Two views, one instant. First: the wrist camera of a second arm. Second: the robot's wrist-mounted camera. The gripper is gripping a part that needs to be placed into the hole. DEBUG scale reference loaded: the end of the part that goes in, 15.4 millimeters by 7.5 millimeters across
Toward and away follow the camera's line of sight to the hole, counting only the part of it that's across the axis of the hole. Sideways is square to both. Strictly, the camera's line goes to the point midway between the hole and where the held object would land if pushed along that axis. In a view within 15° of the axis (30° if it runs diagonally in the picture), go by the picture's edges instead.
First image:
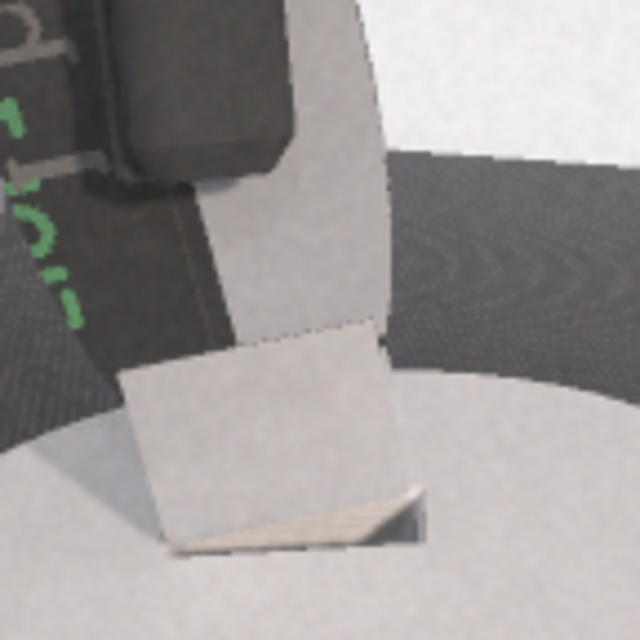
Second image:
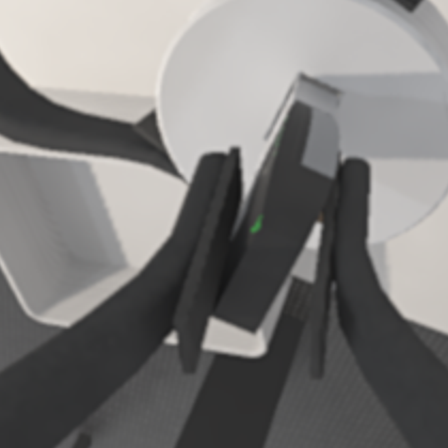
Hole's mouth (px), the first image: [294, 521]
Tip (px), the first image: [294, 499]
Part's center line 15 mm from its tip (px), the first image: [235, 275]
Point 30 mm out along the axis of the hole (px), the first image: [254, 45]
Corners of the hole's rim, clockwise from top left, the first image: [178, 503], [415, 490], [417, 539], [163, 554]
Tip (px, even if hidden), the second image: [300, 121]
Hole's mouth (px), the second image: [303, 117]
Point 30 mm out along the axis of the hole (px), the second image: [256, 227]
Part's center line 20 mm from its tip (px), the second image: [285, 178]
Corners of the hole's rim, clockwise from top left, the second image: [301, 74], [341, 94], [305, 157], [267, 138]
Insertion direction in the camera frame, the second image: [0.15, -0.50, 0.85]
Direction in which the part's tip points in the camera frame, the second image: [0.04, -0.39, 0.92]
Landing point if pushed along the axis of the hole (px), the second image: [302, 117]
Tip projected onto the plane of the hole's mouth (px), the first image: [296, 521]
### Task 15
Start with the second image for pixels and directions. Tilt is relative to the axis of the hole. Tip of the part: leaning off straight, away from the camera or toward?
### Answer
Away
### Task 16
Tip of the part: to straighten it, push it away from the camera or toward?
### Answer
Toward
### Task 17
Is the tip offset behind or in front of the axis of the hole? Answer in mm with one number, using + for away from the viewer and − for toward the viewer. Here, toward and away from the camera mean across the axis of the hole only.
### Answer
+0.1
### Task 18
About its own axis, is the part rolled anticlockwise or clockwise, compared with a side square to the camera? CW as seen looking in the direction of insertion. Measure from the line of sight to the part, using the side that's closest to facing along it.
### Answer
Clockwise
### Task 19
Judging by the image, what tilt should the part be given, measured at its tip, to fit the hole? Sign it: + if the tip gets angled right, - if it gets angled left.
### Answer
4°
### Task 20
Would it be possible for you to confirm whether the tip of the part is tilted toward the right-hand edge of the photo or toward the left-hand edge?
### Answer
It is tilted toward the left-hand edge.
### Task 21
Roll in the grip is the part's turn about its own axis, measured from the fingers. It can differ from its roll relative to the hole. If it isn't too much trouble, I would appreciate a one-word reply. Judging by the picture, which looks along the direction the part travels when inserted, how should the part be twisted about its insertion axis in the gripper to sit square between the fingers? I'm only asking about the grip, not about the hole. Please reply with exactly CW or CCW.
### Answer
CCW
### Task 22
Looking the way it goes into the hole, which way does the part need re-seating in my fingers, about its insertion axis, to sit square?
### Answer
Counterclockwise
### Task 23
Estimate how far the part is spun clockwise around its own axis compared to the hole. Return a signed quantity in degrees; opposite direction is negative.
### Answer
-1
